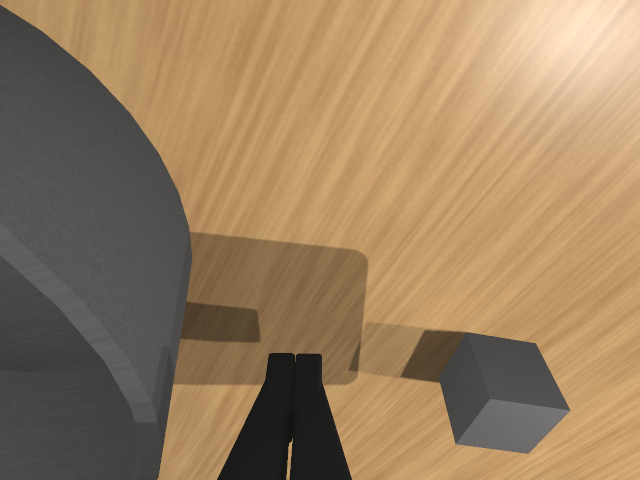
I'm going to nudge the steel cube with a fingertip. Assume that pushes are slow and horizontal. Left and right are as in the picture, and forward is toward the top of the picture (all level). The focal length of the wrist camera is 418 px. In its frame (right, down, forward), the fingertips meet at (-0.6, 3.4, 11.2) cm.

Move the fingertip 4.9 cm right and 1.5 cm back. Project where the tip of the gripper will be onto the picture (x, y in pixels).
(470, 404)

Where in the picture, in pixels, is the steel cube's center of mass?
(497, 392)

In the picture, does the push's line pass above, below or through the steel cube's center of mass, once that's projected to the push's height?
Below it

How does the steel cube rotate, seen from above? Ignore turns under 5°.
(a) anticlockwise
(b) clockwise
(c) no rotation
a
